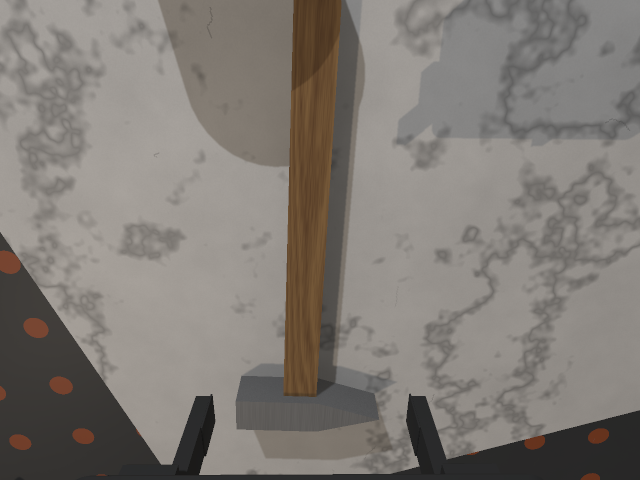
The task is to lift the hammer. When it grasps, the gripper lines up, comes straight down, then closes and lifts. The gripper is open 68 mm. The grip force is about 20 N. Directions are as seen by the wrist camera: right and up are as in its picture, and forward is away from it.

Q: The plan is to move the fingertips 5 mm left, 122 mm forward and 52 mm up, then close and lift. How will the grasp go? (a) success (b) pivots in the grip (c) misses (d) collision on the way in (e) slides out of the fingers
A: b

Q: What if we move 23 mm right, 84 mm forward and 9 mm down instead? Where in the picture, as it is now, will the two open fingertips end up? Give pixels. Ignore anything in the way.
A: (294, 364) and (418, 364)

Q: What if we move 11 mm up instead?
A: (214, 377) and (407, 377)

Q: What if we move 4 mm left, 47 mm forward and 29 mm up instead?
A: (231, 303) and (378, 304)

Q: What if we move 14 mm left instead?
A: (175, 407) and (368, 407)
